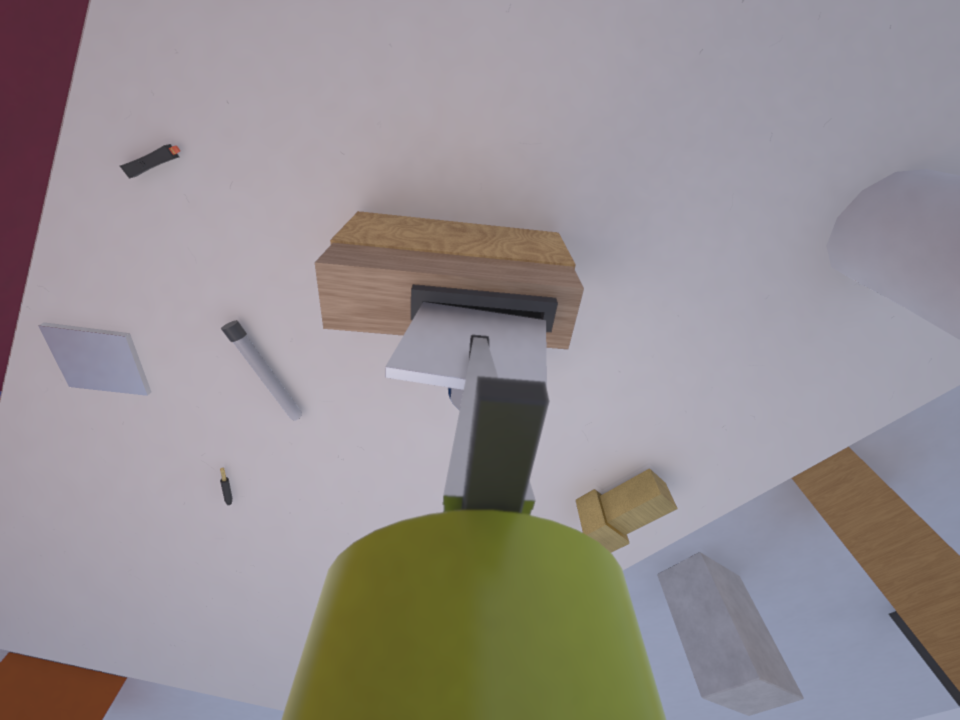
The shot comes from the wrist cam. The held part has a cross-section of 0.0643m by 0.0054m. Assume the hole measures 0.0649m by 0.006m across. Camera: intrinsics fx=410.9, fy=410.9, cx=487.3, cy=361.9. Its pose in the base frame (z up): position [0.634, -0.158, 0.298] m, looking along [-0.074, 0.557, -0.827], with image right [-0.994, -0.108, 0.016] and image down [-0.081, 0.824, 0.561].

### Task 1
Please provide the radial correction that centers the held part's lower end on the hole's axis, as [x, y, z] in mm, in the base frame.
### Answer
[0.0, 0.0, 0.0]
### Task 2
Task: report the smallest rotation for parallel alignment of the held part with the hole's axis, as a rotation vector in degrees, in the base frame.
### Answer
[-1, -7, 0]
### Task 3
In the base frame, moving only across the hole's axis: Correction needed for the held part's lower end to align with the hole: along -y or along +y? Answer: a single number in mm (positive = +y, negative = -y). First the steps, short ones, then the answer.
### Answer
Move right ≈ 0.0 mm, along [-0.99, -0.12, 0.00]
Move to the far side ≈ 0.0 mm, along [-0.12, 0.99, 0.00]
y: 0.0 × -0.12 + 0.0 × 0.99 = 0.0 mm
=> 0.0
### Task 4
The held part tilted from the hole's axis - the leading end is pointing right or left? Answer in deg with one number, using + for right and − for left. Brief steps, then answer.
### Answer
Leading end at (483, 315)
20 mm back along its center line: (478, 333)
If it were straight, that would be at (484, 335)
The difference has a component of 5.2 px left
At about 2.08 px/mm, that's 5.2 / 2.08 = 2.5 mm
Its tail end leans asin(2.5 / 20) = 7° that way, so its leading end points right
=> 7
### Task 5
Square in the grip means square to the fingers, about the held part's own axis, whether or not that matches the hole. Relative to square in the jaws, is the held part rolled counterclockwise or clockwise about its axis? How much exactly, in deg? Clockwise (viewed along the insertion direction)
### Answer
0°
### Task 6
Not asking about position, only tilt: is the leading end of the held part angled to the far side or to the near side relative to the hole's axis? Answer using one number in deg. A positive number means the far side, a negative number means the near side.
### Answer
2
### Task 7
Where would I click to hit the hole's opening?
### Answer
(483, 311)
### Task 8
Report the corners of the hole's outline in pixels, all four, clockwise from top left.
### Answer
(422, 301), (544, 312), (542, 322), (422, 311)
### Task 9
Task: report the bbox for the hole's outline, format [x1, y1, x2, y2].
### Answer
[422, 301, 544, 322]
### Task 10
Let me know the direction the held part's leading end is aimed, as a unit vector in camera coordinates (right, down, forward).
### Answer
[0.11, -0.53, 0.84]
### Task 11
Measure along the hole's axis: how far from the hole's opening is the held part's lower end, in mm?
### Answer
4.3 mm
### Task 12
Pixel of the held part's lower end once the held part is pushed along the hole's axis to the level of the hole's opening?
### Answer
(483, 311)
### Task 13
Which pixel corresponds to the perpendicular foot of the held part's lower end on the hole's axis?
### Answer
(483, 315)
